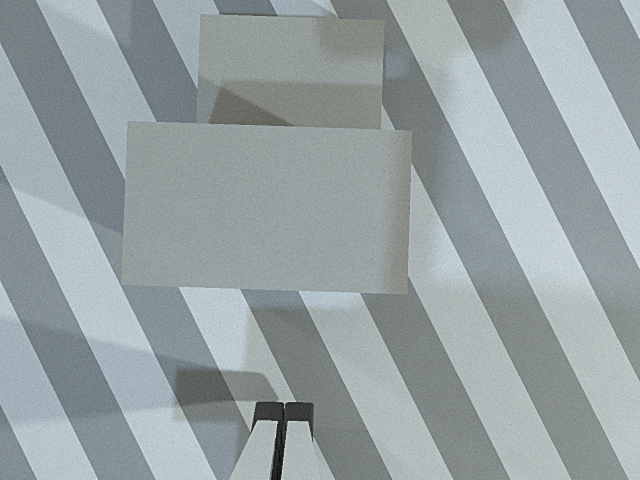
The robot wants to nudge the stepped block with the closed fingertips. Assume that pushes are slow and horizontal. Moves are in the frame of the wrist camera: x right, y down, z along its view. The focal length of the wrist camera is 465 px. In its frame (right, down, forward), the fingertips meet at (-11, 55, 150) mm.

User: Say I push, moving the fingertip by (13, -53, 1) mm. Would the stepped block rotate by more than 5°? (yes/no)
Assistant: yes

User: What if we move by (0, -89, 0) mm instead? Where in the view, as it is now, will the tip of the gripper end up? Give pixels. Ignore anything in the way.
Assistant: (285, 133)

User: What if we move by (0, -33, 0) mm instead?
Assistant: (285, 306)

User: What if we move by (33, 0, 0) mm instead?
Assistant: (386, 410)

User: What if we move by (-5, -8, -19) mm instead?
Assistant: (260, 405)
